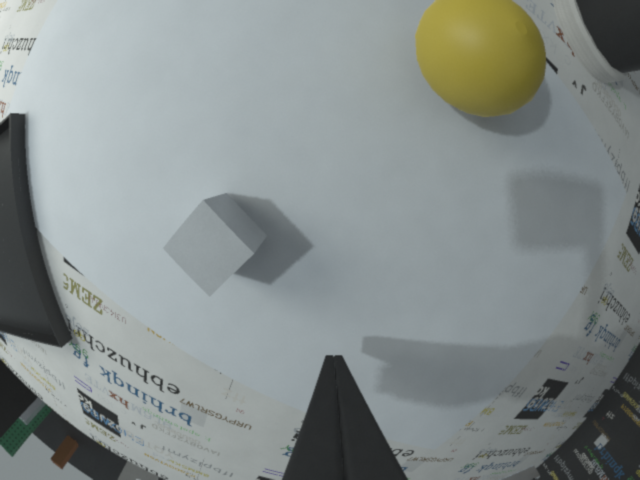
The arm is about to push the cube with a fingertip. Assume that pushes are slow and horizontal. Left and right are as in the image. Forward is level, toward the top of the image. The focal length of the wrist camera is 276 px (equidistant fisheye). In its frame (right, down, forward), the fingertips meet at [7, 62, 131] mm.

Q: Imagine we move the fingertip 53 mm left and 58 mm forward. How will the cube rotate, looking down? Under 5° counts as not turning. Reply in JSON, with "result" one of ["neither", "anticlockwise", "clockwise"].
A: {"result": "neither"}

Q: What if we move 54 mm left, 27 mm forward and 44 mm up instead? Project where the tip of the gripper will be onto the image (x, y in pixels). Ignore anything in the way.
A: [186, 375]

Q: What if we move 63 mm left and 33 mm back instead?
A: [225, 398]

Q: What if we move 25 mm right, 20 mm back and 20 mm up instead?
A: [383, 413]
